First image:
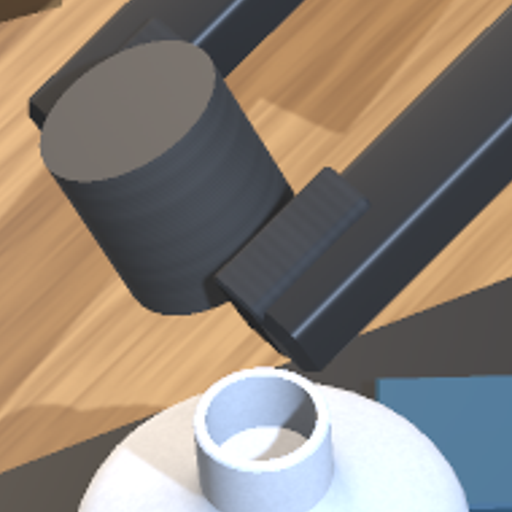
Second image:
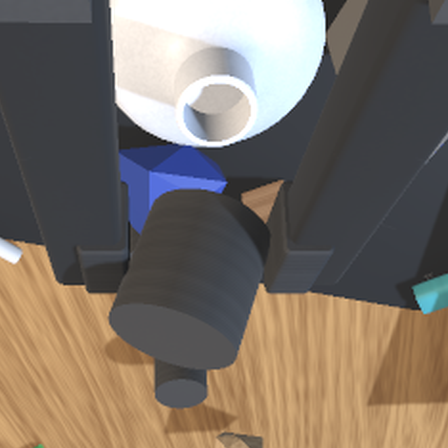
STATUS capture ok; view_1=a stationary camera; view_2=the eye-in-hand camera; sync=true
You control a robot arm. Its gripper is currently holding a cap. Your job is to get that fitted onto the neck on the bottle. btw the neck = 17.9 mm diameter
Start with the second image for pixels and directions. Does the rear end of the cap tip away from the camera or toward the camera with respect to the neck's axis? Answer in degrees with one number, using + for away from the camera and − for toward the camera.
11
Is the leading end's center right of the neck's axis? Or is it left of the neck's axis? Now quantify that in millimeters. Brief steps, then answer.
Leading end at [210, 227], neck at [216, 113]
Gap along the axis ≈ 32.4 mm
Pushed straight on, it lands at [201, 124]
Its miss has a component of 15.9 px left
Scale that way ≈ 4.65 px/mm
Offset = 15.9 / 4.65 = 3.4 mm
Final answer: 3.4 mm left
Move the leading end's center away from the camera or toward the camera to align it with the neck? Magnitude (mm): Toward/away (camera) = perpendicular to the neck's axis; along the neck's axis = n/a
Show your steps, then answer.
The second image: leading end at [210, 227], neck at [216, 113]
The first image: leading end at [215, 246], neck at [261, 417]
Let g be the gap along the axis, d the offset away from the second image's camera, and s the offset to the right in the second image
s ≈ -3.4 mm
In the second image it looks 20.4 mm out along the axis: 0.58 g + 0.82 d + 0.01 s = 20.4
In the first image it looks 21.8 mm out along the axis: 0.65 g - 0.53 d - 0.55 s = 21.8
Solving: g = 32.3 mm, d = 2.0 mm
Final answer: 2.0 mm toward
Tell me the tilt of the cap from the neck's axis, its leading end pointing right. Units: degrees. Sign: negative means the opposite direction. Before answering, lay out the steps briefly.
Leading end at [210, 227]
20 mm back along its center line: [178, 318]
If it were straight, that would be at [217, 308]
The difference has a component of 40.1 px left
At about 5.66 px/mm, that's 40.1 / 5.66 = 7.1 mm
Its rear end leans asin(7.1 / 20) = 21° that way, so its leading end points right
Final answer: 21
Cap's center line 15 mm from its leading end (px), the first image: [161, 163]
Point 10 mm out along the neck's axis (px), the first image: [256, 367]
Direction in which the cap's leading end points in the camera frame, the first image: [0.42, 0.65, 0.63]
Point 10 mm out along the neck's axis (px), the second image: [220, 142]
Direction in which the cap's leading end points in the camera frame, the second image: [0.32, -0.88, 0.36]
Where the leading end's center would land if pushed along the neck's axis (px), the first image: [231, 414]
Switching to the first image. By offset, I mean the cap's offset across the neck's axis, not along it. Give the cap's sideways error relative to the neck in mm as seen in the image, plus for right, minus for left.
-3.9 mm
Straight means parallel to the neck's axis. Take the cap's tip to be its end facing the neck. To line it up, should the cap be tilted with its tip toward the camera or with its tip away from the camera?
Tilt it 8° with its tip away from the camera.
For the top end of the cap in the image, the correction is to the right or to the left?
right
